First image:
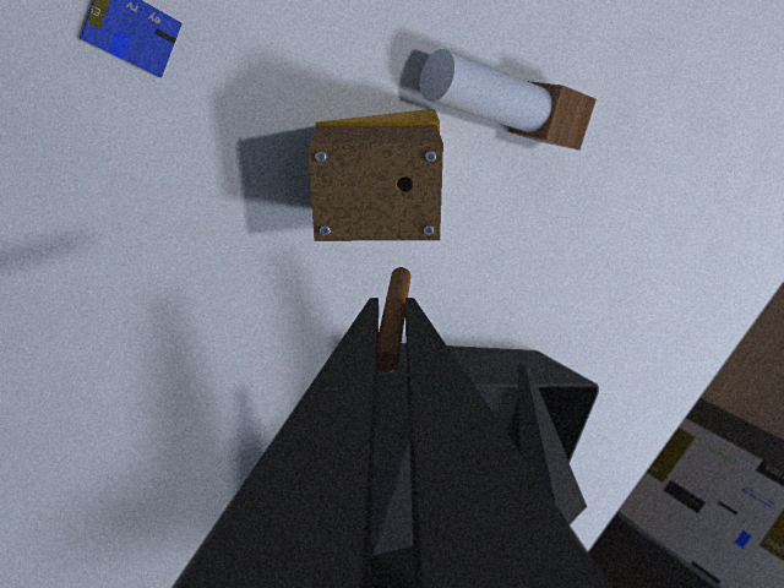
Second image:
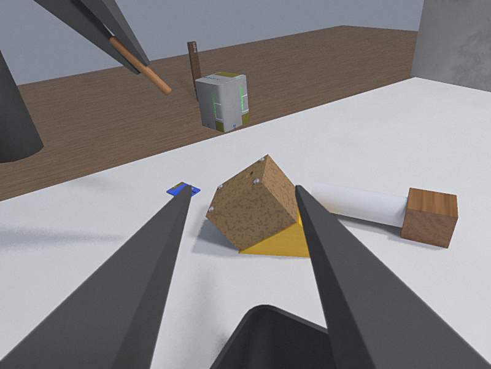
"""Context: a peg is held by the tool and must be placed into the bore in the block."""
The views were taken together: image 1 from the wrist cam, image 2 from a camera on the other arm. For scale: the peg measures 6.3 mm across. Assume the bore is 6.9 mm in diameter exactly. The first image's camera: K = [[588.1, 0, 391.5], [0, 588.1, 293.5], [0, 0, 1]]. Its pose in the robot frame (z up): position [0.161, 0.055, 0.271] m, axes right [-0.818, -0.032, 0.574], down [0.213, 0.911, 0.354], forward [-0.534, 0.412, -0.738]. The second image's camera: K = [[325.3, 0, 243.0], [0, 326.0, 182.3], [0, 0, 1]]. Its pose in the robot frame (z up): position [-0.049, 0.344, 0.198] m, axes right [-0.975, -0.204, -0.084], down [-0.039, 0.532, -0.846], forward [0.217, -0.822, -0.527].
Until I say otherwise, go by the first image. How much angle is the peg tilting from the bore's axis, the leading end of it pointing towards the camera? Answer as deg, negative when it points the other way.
0

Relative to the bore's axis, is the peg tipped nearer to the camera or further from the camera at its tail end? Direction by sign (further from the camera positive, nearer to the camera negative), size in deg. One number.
0

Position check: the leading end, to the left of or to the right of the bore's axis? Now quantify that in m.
left, 0.0029 m

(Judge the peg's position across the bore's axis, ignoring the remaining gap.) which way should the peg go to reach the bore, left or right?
right

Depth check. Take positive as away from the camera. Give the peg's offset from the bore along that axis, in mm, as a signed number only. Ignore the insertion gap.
+5.0

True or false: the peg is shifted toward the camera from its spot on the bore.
False
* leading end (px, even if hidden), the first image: (401, 275)
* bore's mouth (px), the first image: (404, 184)
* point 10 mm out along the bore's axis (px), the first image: (404, 190)
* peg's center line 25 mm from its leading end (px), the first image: (394, 312)
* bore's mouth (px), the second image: (249, 174)
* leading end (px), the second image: (169, 93)
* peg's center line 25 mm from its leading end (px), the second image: (142, 67)
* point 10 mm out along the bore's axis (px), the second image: (241, 165)
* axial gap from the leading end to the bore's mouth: 0.0887 m
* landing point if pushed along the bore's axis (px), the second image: (246, 179)
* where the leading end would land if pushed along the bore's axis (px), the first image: (398, 195)
